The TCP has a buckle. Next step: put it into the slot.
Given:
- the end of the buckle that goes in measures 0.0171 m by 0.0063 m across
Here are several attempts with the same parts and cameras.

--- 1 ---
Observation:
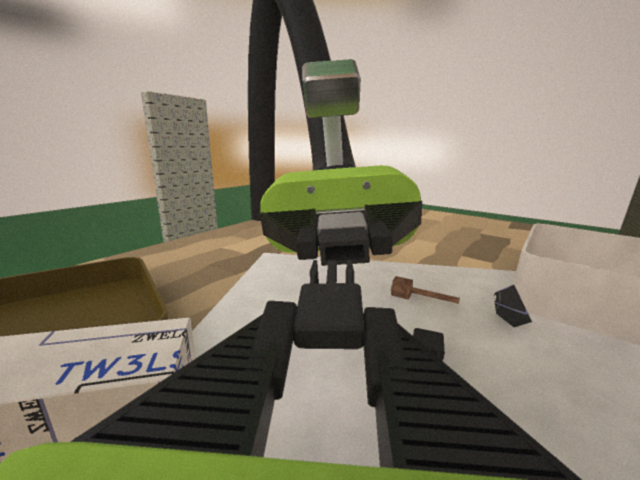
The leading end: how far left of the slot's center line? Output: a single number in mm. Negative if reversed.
5.6
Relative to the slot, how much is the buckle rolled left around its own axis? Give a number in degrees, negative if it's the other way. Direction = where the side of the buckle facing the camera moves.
-2.0
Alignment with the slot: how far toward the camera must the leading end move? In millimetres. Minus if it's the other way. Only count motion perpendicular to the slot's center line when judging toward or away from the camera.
-1.3
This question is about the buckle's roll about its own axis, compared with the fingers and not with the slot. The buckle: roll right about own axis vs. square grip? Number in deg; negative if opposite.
-4.7

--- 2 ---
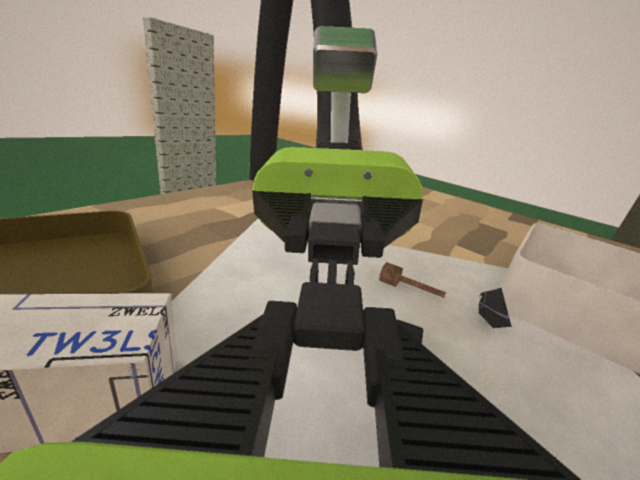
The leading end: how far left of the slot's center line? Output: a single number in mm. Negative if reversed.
0.0
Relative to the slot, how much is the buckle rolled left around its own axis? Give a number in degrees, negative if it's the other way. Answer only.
0.0
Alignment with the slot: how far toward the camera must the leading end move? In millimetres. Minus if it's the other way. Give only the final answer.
0.0
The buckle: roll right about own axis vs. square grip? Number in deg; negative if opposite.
0.0

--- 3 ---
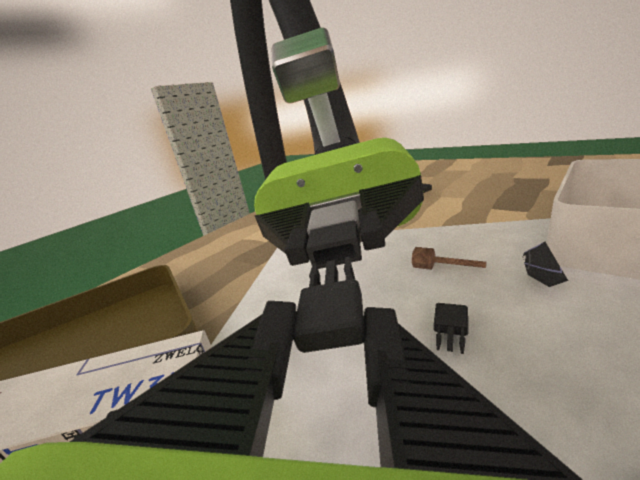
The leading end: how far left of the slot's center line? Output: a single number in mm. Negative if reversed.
0.4
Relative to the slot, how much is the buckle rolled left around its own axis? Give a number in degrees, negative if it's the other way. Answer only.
0.0
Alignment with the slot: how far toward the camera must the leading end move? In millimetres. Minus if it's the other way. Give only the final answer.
-0.3
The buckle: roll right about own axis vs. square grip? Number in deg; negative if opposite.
-17.3

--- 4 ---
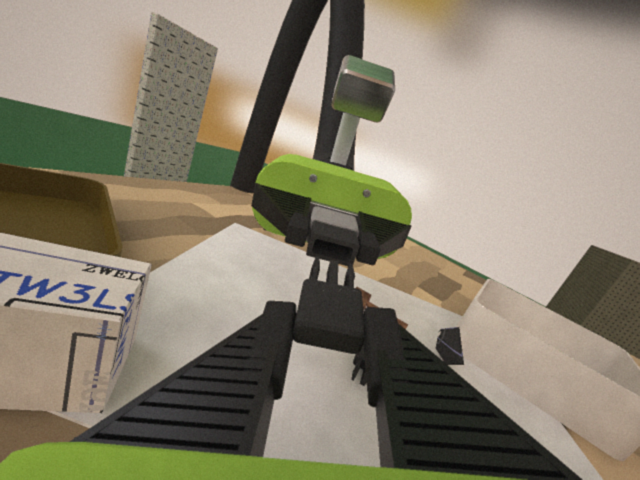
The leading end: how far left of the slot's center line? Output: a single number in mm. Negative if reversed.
0.1
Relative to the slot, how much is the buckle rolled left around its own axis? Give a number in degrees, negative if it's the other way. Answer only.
2.9
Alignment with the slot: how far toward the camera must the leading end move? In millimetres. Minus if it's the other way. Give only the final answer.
-0.1
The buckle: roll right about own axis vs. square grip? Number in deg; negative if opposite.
10.3

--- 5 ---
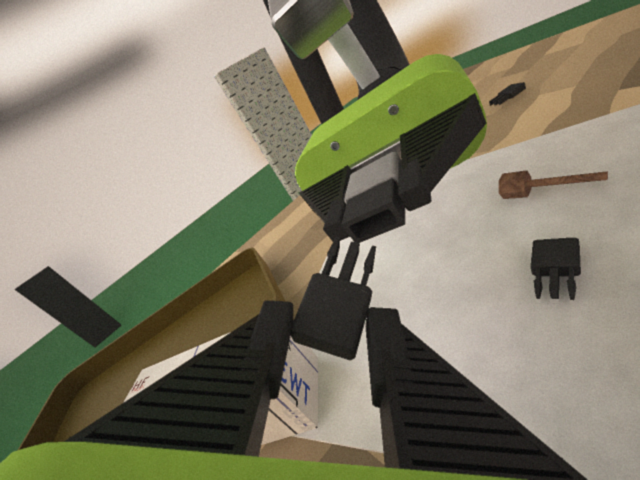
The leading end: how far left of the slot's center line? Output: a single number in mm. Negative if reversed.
5.2
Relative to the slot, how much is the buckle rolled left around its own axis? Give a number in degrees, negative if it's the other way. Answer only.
-36.2
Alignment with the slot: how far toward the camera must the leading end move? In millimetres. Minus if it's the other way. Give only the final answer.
3.5
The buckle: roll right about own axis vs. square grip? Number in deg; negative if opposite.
-3.5

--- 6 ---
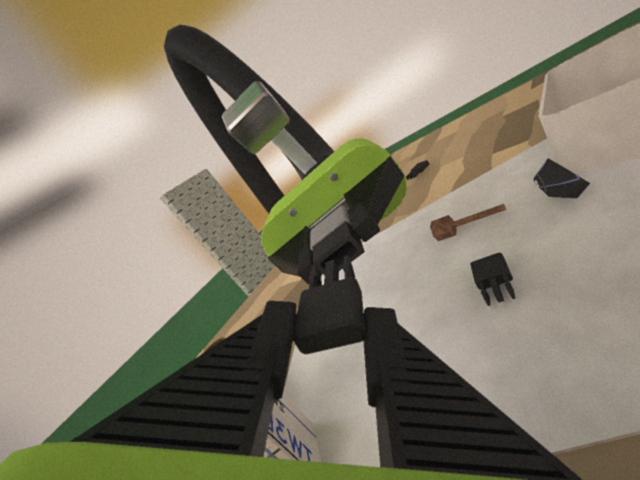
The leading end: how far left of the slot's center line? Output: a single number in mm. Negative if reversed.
3.1
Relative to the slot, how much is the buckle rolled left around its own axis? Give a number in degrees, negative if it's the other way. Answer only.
-19.3
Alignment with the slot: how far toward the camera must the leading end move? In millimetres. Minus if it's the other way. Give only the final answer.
-5.0
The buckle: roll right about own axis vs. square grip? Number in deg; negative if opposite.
-23.3

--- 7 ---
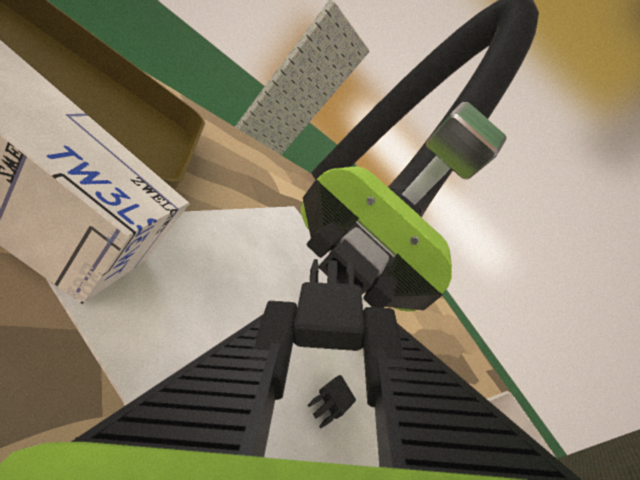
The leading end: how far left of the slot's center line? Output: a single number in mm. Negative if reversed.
2.6
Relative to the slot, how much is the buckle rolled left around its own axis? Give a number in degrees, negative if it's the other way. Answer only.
34.7
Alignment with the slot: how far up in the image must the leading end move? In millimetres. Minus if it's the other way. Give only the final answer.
-6.7
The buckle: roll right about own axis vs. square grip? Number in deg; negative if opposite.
0.0
